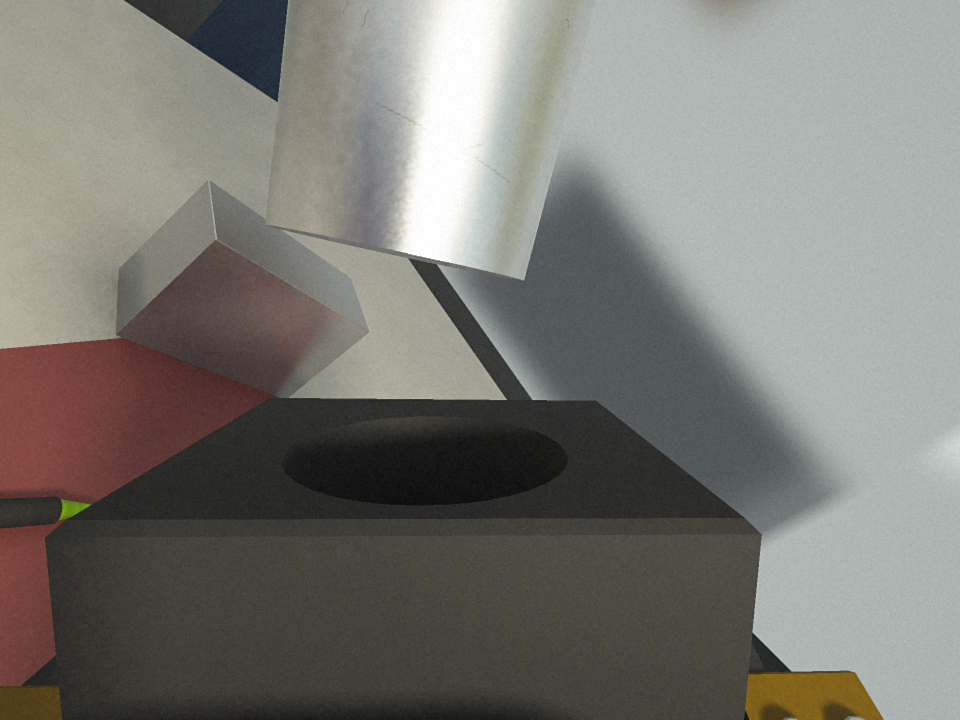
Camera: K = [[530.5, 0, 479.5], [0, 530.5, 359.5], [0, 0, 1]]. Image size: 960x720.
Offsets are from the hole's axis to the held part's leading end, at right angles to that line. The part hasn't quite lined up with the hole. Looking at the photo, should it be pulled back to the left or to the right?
It should be pulled back to the right.
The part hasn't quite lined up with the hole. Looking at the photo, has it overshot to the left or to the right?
It has overshot to the left.
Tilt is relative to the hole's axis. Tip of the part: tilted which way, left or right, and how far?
11° to the left
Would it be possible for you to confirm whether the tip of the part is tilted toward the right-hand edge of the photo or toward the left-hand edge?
It is tilted toward the left-hand edge.
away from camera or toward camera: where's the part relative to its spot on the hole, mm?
toward camera, 5.2 mm
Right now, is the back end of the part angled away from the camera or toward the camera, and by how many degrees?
Toward the camera, 2 degrees
